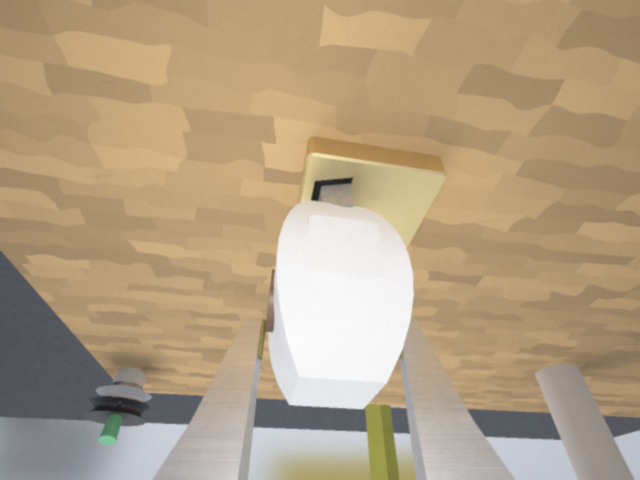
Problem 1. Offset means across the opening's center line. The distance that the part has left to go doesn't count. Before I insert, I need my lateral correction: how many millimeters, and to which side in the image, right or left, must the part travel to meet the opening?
1 mm, left
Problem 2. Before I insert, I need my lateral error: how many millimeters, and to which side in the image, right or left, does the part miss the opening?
1 mm, right
